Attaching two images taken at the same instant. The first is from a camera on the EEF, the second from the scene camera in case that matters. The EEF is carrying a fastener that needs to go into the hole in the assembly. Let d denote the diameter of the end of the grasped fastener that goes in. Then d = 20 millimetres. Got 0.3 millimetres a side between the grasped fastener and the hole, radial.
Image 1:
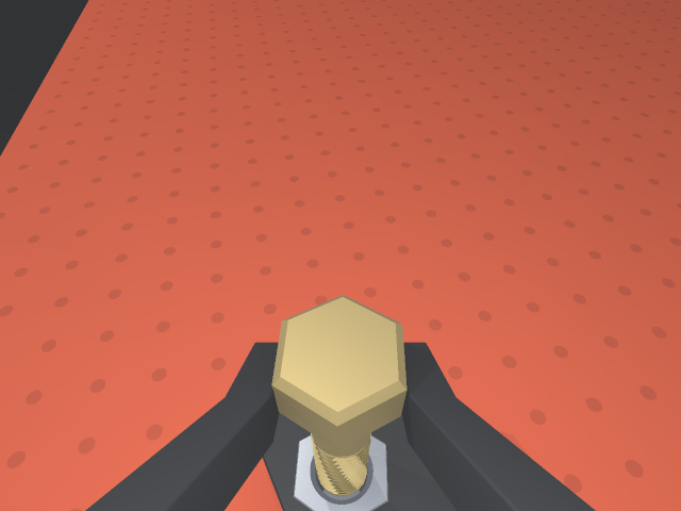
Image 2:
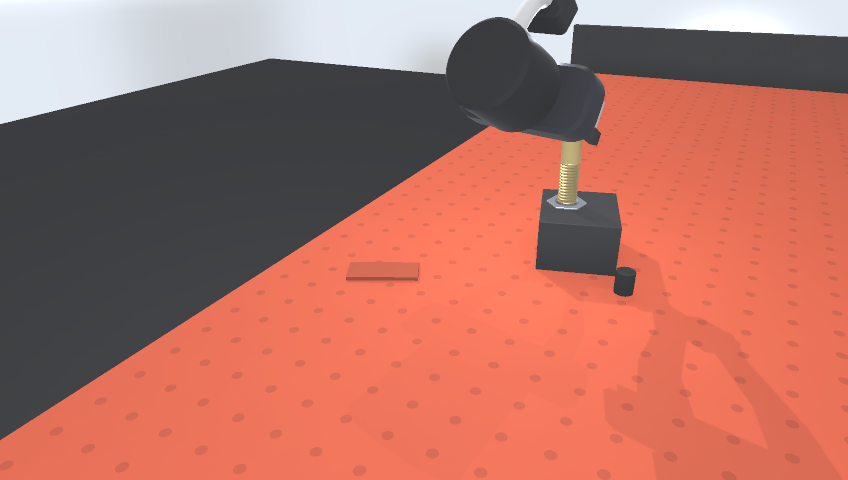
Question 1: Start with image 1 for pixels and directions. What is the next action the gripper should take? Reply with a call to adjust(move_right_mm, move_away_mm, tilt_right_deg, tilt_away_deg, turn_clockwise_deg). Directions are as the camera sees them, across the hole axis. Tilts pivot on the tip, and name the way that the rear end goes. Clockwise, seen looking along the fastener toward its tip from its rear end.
adjust(0.0, 0.0, 0, 0, 0)
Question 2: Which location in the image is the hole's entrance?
[341, 469]
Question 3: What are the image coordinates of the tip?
[341, 469]
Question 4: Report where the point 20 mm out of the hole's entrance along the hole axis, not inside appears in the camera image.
[341, 451]
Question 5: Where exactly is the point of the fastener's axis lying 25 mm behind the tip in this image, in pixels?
[341, 445]
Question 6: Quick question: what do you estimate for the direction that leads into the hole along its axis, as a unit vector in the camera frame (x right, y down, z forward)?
[0.00, 0.68, 0.73]
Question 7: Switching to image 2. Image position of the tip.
[566, 201]
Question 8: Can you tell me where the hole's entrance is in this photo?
[566, 201]
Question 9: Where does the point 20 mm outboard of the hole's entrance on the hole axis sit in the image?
[568, 183]
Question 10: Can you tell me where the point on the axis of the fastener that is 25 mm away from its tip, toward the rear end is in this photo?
[568, 178]
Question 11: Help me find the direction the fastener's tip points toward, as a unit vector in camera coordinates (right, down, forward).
[0.02, 0.90, 0.44]
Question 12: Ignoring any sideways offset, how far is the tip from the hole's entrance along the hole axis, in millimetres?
0 mm
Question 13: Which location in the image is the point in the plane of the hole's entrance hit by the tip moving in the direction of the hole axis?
[566, 201]
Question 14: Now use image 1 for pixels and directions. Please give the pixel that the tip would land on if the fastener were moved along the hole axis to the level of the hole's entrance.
[341, 469]
